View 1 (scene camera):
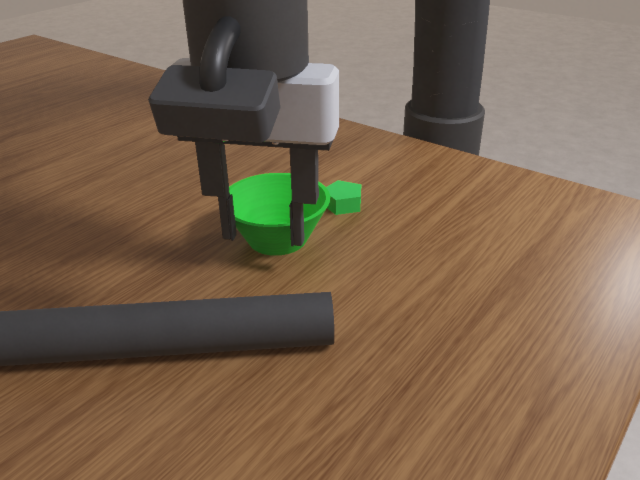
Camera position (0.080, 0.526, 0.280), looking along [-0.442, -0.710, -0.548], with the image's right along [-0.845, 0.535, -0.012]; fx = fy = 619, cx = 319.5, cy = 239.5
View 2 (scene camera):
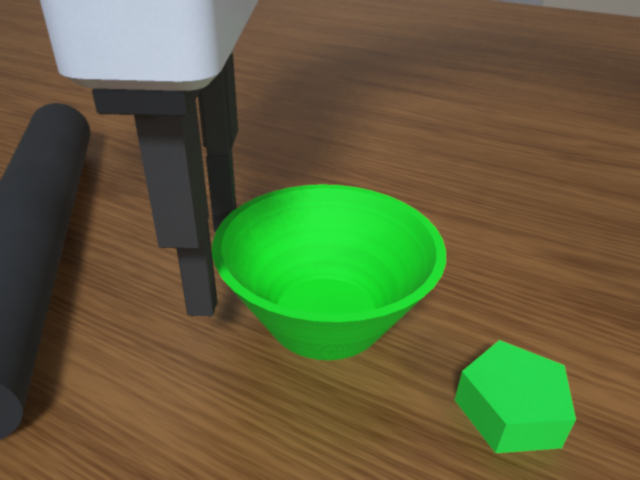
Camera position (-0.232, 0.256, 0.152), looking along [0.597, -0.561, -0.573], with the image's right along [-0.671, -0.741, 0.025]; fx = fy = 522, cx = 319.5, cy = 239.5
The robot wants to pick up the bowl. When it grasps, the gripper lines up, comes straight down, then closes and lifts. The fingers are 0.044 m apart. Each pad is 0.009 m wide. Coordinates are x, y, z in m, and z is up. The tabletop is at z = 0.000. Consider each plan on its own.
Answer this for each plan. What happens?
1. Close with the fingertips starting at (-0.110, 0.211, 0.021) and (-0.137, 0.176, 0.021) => A finger hits the bowl on the way in.
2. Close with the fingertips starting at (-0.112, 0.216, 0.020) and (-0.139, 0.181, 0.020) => A finger hits the bowl on the way in.
